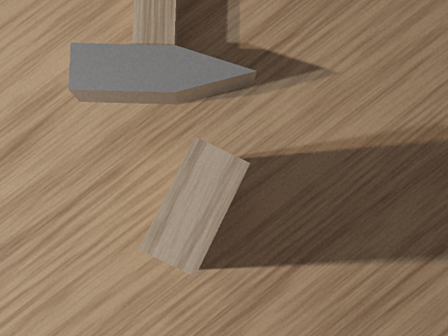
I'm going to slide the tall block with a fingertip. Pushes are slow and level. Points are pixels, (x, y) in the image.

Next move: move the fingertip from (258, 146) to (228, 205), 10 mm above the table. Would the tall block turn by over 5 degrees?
Yes.
